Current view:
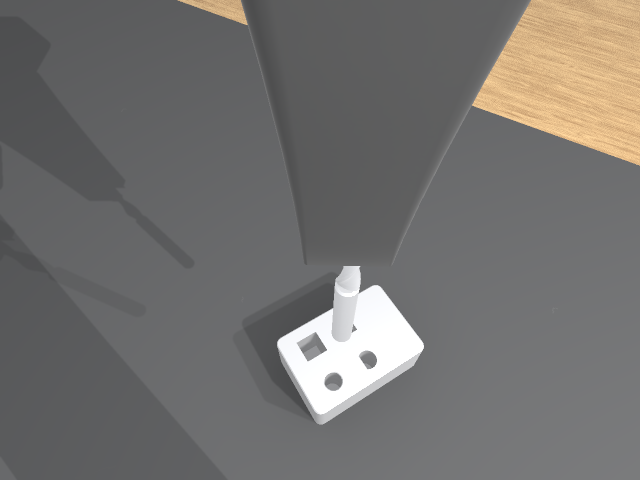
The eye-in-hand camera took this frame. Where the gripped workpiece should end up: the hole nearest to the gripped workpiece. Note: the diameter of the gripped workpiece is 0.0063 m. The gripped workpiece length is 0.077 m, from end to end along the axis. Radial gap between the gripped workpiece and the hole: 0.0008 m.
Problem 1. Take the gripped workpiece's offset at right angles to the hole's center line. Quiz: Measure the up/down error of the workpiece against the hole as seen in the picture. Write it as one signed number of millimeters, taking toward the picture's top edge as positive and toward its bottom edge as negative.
-2 mm
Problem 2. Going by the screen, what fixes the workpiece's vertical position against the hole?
Bring it higher
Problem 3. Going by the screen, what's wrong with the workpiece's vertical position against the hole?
It's low
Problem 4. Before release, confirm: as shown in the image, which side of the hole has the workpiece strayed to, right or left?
Right
